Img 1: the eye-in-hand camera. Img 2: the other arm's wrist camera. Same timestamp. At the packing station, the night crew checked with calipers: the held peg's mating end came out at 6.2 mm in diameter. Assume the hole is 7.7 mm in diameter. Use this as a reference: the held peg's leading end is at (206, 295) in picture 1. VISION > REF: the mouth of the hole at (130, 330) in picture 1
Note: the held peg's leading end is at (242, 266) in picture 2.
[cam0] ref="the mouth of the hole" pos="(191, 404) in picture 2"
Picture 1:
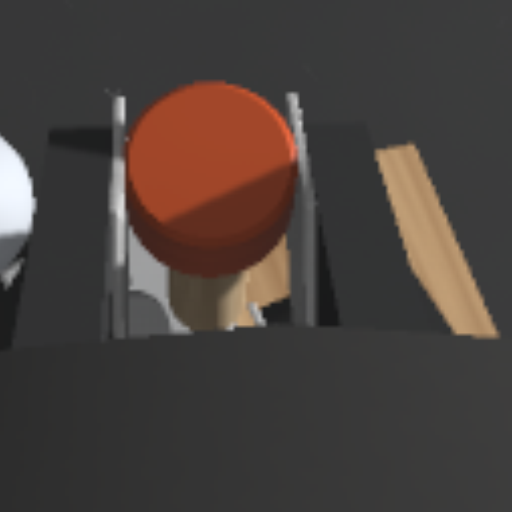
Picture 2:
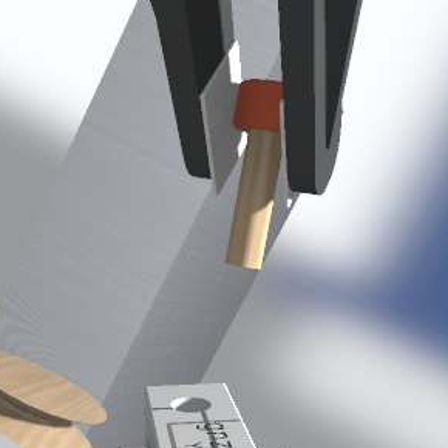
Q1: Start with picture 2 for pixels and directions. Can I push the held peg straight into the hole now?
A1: No. Tilt the held peg's rear end 9° to the left and 9° nearer to the camera, pivoting on its leading end. Move the held peg 9.1 mm to the left and 3.2 mm further from the camera. Then push it straight in.
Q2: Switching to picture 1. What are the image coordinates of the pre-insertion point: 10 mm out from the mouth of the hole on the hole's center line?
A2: (116, 321)
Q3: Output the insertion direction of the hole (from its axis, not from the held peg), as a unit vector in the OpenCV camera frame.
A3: [0.13, 0.26, 0.96]
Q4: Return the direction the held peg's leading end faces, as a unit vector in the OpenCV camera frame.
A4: [0.03, 0.46, 0.89]
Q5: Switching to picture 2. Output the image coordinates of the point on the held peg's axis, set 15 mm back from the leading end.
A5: (259, 177)
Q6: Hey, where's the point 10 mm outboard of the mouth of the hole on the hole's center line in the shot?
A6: (190, 354)
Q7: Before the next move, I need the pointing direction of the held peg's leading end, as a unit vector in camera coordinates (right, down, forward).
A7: [-0.16, 0.96, 0.21]
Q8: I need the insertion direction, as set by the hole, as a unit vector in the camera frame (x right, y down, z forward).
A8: [0.01, 0.93, 0.36]
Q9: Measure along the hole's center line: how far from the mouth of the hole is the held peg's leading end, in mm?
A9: 27.2 mm
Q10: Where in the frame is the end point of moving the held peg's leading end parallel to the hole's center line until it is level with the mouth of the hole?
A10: (239, 411)
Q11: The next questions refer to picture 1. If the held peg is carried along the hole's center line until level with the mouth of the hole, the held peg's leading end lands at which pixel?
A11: (232, 325)
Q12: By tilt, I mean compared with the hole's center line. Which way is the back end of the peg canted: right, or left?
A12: It's canted right.
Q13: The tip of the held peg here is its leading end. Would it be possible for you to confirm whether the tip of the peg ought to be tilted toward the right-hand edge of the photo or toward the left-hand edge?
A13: It ought to be tilted toward the right-hand edge.
